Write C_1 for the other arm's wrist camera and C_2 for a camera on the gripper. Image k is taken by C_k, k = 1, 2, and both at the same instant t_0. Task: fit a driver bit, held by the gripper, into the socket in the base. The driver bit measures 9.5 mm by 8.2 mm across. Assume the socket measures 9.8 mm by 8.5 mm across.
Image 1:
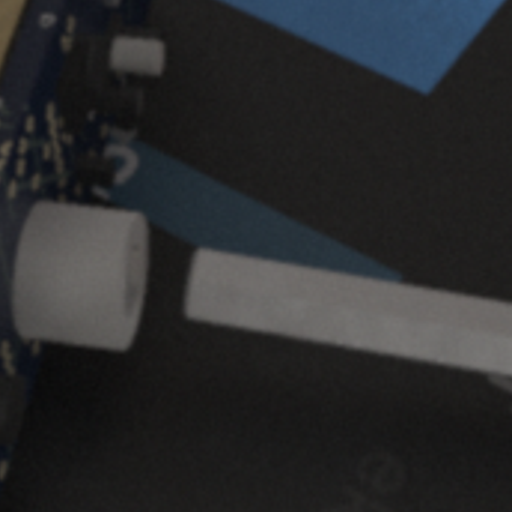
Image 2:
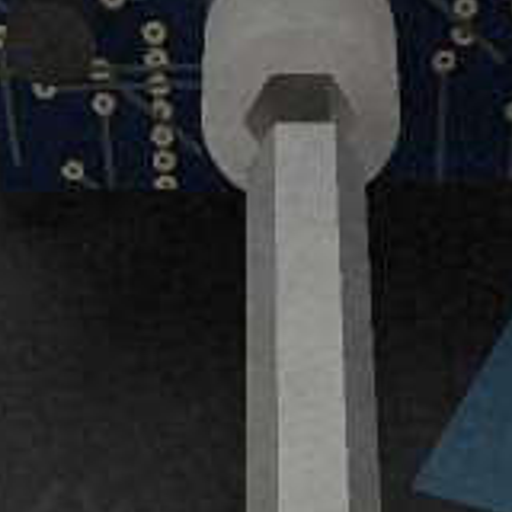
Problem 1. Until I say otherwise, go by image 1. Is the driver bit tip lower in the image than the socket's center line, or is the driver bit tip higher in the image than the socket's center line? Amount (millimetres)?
Higher, 0.6 mm
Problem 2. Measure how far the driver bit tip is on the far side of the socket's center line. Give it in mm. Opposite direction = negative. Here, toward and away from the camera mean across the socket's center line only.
-0.4
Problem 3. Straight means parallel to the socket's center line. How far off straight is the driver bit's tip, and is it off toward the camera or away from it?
4.3°, toward the camera
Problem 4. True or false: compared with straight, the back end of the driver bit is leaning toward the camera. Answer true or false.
false
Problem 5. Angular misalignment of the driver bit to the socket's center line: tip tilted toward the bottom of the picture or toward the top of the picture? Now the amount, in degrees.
Up, 2.8°
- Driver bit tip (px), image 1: (189, 283)
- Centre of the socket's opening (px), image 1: (132, 281)
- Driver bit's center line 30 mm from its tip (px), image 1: (435, 327)
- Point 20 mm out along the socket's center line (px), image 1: (294, 302)
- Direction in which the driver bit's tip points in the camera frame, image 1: [-0.98, -0.17, 0.05]
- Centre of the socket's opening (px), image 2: (301, 120)
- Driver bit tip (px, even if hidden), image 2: (305, 161)
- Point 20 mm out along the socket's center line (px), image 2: (303, 264)
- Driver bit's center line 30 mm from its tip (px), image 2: (311, 427)
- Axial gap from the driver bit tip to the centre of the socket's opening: 7.1 mm
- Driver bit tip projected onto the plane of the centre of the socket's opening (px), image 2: (304, 112)
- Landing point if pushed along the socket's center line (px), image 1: (132, 276)
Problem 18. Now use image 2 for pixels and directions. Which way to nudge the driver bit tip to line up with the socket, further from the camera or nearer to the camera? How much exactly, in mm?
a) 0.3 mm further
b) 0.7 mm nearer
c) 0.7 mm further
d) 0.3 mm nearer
c
